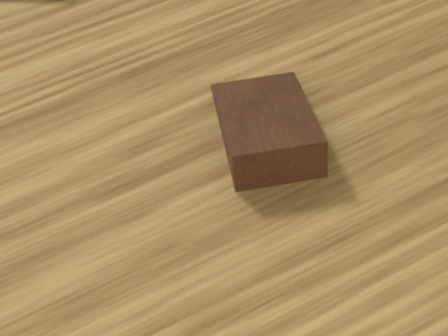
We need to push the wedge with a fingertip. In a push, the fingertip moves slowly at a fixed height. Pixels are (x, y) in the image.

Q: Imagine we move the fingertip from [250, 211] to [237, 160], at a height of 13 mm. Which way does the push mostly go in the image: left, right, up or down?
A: up

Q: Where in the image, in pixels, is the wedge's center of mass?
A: [269, 132]

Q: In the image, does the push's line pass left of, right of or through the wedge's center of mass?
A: Left of it

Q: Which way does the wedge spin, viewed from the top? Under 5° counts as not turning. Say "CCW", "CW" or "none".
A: CW
